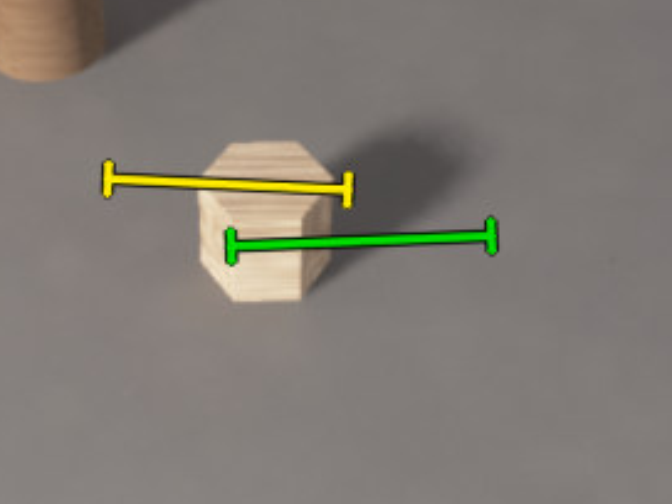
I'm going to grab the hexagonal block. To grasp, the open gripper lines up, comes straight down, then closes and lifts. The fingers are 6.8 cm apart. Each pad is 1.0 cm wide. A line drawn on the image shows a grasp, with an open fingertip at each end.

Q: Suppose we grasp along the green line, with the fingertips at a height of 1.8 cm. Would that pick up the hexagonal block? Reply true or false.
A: false
